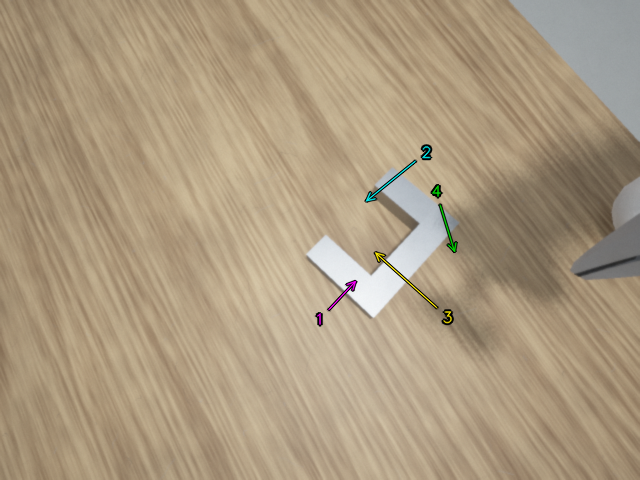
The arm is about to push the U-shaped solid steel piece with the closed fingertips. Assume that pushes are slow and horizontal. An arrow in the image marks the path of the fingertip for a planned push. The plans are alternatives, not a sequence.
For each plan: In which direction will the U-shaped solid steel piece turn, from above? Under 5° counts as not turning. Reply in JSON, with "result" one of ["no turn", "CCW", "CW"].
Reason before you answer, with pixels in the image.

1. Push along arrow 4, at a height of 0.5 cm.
Center of mass: [387, 248]
Path: [440, 204] to [454, 251]
Looking along the push, its line passes 6.1 cm left of the center of mass.
Pushing on the left turns it clockwise.
Answer: {"result": "CW"}

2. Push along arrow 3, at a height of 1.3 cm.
Center of mass: [387, 248]
Path: [436, 307] to [375, 253]
Looking along the push, its line passes 1.1 cm left of the center of mass.
Pushing on the left turns it clockwise.
Answer: {"result": "CW"}
